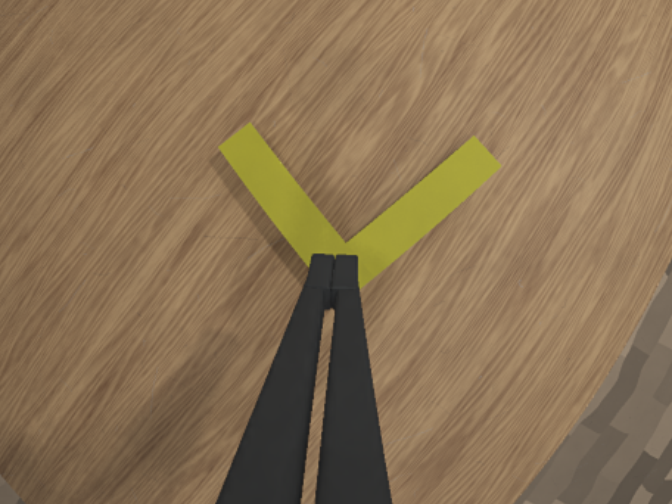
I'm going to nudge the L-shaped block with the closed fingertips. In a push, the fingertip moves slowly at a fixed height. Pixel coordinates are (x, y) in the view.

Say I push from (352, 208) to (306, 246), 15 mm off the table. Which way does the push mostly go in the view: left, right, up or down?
left

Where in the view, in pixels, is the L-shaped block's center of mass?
(353, 210)

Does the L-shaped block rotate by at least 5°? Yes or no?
No
